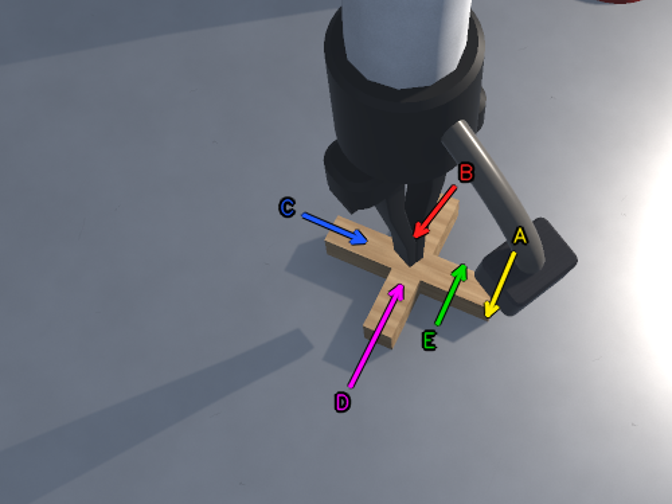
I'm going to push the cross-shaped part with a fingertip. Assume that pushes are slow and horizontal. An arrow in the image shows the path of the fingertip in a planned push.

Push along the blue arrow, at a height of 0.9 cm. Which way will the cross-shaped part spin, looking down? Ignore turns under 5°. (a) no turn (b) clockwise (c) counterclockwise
a
